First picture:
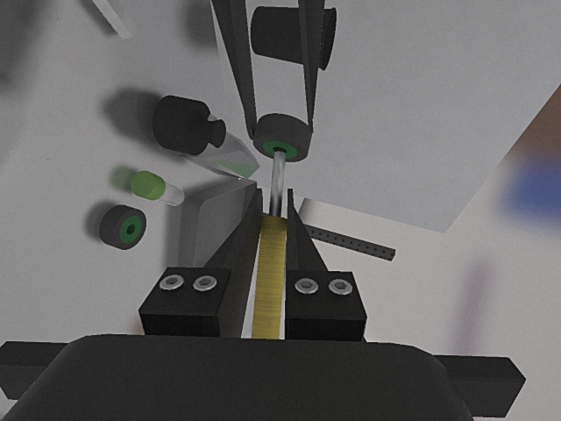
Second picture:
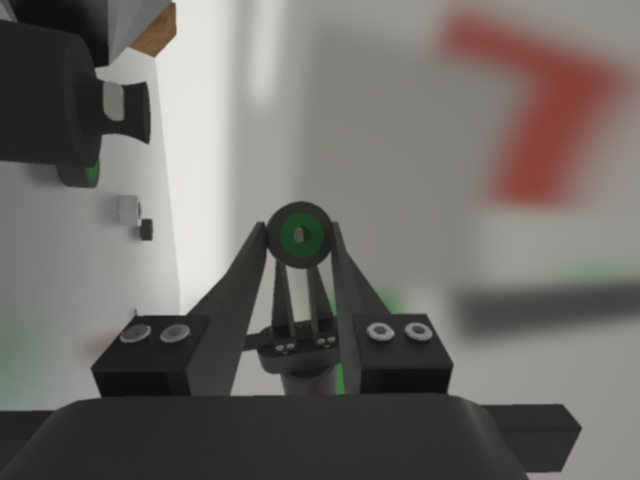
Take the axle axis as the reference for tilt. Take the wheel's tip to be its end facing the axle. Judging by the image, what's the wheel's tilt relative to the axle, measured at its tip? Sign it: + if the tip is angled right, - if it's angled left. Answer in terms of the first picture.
-8°
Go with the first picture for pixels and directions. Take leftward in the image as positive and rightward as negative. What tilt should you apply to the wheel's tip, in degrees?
-8°
